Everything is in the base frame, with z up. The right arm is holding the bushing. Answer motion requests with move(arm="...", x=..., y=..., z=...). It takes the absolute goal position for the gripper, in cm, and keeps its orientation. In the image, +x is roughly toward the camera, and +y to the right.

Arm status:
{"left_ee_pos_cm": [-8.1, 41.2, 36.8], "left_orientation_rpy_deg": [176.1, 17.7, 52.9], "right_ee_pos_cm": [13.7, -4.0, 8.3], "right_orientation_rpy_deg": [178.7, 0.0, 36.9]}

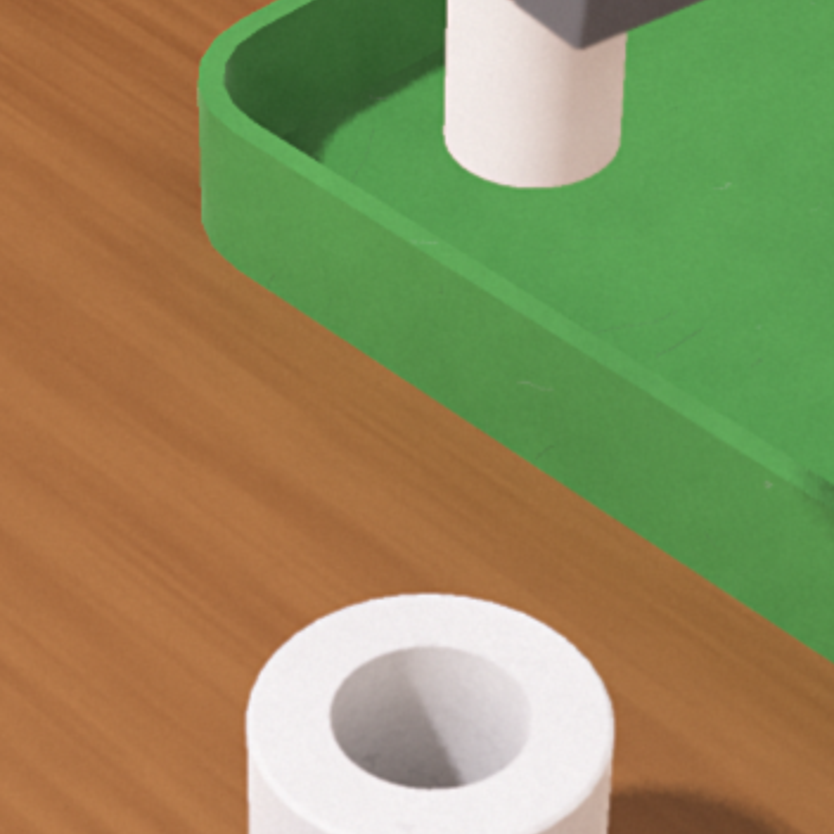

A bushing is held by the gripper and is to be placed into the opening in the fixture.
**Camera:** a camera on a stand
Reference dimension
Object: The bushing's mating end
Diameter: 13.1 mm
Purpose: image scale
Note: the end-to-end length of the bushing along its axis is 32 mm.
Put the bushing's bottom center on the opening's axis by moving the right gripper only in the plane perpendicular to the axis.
move(arm="right", x=16.5, y=-4.7, z=8.3)
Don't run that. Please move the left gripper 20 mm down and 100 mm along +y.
move(arm="left", x=-8.1, y=51.2, z=34.8)
